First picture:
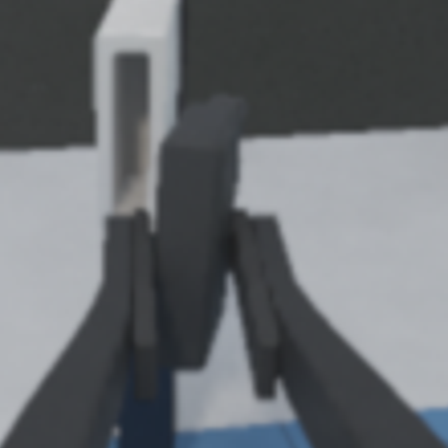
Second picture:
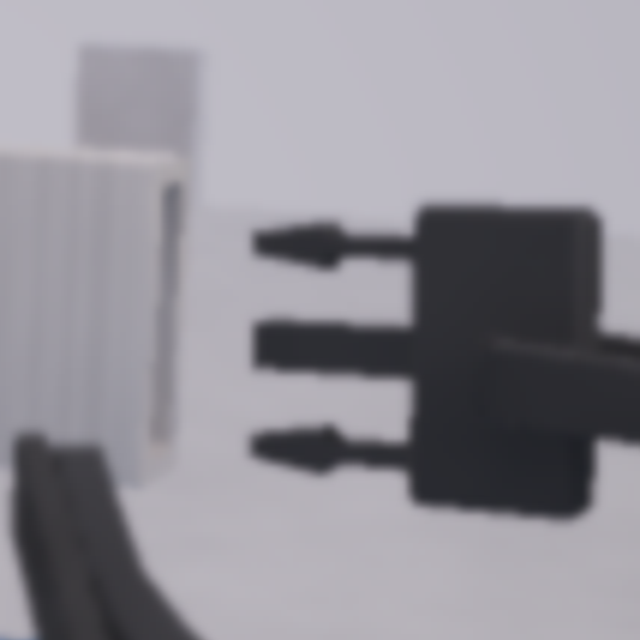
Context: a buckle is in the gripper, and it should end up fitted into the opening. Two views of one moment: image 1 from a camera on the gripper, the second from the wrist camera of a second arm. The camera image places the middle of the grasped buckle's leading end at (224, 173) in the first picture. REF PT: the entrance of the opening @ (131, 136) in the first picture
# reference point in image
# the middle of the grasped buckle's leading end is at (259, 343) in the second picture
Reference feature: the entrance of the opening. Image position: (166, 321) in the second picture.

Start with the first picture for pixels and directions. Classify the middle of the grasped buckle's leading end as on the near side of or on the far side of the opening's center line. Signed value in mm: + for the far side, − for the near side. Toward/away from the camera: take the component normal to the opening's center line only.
2
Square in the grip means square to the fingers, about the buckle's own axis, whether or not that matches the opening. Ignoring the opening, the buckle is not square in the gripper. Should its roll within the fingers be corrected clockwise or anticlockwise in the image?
Anticlockwise
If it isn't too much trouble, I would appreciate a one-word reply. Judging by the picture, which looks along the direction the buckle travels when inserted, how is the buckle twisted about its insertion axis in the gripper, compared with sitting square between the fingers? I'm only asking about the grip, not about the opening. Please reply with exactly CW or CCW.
CW
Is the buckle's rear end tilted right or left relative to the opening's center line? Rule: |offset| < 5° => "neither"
left
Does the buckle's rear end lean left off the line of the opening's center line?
yes
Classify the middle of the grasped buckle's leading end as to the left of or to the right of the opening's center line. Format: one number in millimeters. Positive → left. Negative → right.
-15
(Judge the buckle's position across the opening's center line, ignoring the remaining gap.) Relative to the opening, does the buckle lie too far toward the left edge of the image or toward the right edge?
It lies too far toward the right edge.
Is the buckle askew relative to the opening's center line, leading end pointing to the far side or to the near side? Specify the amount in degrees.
far side, 3°
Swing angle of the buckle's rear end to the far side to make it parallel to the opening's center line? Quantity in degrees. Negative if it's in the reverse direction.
3
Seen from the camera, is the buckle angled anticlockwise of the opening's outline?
No
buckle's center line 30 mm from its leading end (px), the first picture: (191, 242)
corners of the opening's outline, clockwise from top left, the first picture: (111, 50), (151, 51), (149, 217), (112, 216)
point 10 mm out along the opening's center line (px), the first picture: (125, 159)
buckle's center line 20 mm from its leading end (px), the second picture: (436, 354)
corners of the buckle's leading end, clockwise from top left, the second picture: (249, 230), (269, 229), (267, 453), (247, 459)
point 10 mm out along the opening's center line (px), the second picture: (262, 331)
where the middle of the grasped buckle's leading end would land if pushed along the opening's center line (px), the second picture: (212, 338)
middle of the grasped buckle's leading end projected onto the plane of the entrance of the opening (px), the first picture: (224, 161)
